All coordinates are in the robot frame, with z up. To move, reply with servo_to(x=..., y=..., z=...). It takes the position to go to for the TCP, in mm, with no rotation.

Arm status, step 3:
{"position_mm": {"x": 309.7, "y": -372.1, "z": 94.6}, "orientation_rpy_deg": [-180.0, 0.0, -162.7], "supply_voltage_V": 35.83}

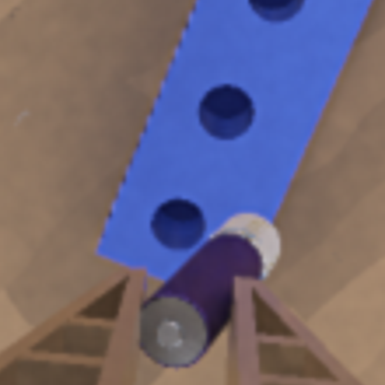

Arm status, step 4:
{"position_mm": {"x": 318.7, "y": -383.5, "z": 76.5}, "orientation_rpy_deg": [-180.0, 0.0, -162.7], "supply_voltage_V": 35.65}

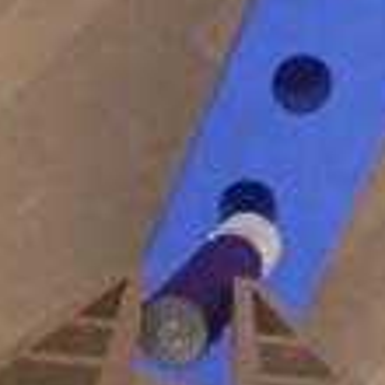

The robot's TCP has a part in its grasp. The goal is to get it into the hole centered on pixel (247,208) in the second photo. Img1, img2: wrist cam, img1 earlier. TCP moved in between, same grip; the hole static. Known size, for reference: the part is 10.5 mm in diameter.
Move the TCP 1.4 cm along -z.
servo_to(x=318.7, y=-383.5, z=62.5)
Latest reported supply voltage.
35.65 V
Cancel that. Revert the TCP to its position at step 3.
servo_to(x=309.7, y=-372.1, z=94.6)
